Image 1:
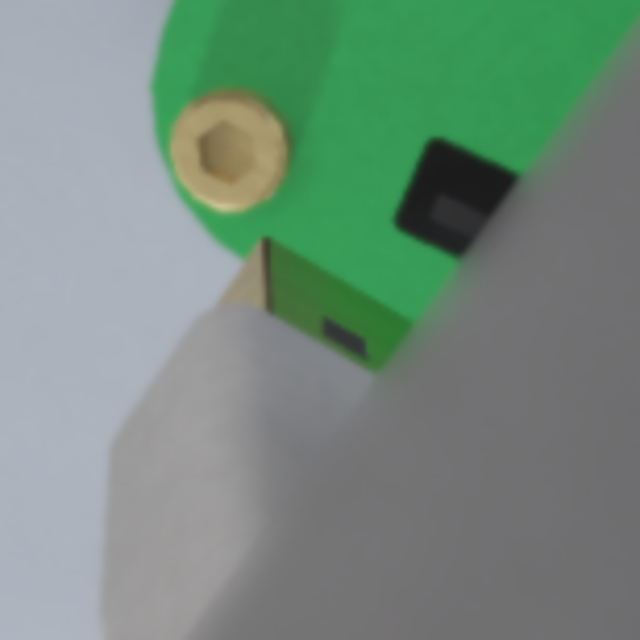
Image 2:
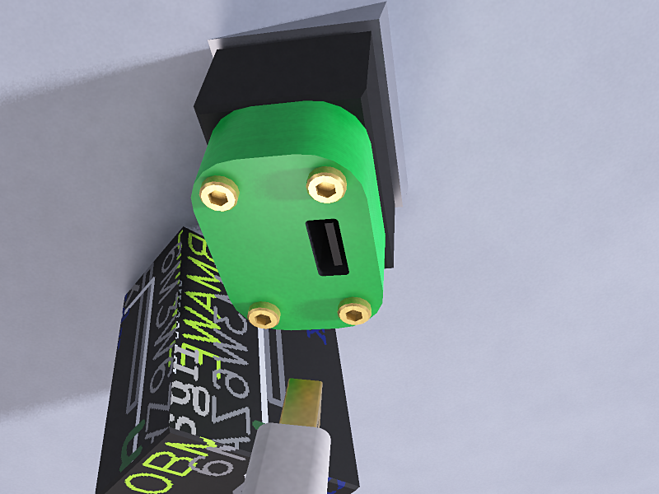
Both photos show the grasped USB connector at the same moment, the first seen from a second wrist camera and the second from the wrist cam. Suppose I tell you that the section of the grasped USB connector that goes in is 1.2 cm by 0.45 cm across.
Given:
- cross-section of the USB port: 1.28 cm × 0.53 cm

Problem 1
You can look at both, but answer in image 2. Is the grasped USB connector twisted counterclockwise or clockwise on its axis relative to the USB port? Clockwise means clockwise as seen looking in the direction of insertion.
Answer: Clockwise

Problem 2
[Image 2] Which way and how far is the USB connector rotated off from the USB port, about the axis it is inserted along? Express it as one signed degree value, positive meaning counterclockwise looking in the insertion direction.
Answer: -11°

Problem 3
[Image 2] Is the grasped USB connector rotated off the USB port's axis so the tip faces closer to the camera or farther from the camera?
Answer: Farther

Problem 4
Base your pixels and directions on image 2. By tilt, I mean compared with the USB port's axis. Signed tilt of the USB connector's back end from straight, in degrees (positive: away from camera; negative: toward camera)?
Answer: -17°

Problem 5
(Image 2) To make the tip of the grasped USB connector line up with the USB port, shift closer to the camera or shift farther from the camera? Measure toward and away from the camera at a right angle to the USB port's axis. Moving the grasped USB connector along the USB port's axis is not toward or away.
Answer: Closer

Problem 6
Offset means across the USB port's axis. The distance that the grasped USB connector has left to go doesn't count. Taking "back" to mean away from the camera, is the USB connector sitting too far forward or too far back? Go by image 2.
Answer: too far back

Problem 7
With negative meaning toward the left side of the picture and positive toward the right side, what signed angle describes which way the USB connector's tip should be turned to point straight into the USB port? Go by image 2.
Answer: -2°

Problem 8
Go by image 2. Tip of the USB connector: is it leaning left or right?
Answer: Right.
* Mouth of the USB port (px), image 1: (527, 235)
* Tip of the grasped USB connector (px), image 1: (362, 352)
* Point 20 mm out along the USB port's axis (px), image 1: (454, 348)
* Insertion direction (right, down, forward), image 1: [0.19, -0.35, 0.92]
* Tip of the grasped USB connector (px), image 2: (303, 413)
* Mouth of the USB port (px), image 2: (327, 248)
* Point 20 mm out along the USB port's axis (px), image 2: (315, 348)
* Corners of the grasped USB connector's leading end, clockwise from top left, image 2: (288, 376), (322, 380), (318, 448), (286, 445)
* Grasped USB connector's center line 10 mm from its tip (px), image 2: (294, 469)
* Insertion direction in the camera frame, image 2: [0.08, -0.70, 0.71]
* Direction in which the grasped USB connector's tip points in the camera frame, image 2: [0.08, -0.45, 0.89]
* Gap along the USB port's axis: 29 mm
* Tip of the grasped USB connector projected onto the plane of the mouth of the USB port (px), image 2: (323, 261)
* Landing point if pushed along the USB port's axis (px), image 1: (485, 187)

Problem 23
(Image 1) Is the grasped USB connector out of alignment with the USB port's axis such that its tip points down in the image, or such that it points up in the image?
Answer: Up

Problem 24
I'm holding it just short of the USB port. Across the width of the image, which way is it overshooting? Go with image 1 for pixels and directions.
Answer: To the left.

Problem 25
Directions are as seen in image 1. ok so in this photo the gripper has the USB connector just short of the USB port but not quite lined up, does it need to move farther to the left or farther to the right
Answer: farther to the right
